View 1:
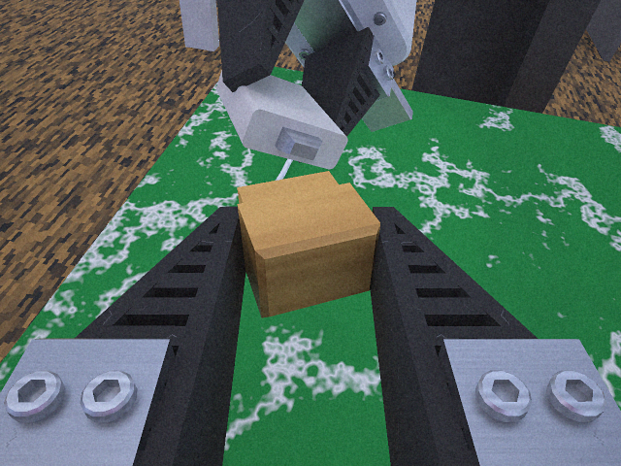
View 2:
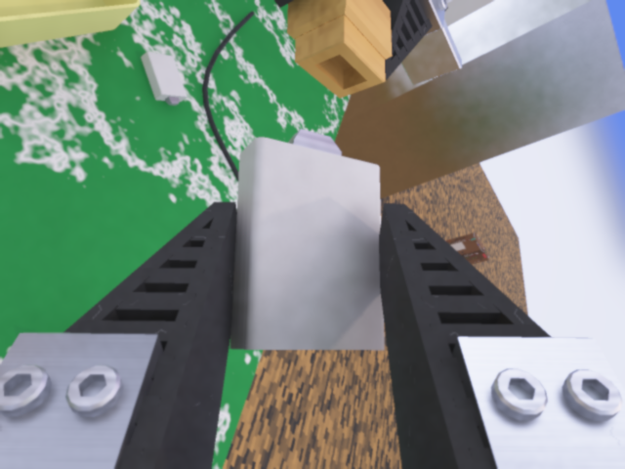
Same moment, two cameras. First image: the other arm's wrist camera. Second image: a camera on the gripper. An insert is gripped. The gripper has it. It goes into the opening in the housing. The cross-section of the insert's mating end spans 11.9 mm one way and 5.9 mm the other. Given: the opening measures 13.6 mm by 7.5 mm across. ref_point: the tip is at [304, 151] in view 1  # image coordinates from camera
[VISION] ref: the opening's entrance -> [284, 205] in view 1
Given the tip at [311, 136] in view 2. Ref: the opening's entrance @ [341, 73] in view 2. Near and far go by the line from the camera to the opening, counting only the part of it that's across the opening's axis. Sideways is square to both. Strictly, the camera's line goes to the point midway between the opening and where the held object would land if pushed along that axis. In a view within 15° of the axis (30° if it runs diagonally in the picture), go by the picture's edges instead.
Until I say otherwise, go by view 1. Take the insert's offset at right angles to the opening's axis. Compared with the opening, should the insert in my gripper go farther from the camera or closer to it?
It should go closer to the camera.
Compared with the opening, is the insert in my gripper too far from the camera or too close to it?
It's too far from the camera.
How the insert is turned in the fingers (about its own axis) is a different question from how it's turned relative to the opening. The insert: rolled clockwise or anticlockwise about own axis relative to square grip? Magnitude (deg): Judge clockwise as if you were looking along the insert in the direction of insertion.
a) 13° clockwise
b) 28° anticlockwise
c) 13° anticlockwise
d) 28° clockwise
d
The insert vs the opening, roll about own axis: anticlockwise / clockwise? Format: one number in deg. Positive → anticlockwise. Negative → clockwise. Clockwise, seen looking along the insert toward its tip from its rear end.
25
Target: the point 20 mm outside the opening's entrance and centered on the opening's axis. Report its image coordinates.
[262, 162]
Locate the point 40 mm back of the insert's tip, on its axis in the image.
[266, 96]
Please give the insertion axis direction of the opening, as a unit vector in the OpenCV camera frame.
[0.33, 0.60, -0.73]
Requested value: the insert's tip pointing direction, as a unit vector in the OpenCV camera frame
[0.33, 0.60, -0.73]
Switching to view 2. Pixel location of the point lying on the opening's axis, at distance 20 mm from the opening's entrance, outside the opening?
[342, 144]
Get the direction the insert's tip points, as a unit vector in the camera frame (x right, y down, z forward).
[0.01, -0.97, 0.24]
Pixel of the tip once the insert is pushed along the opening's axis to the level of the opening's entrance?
[312, 48]
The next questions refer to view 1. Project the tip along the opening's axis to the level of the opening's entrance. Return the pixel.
[335, 196]
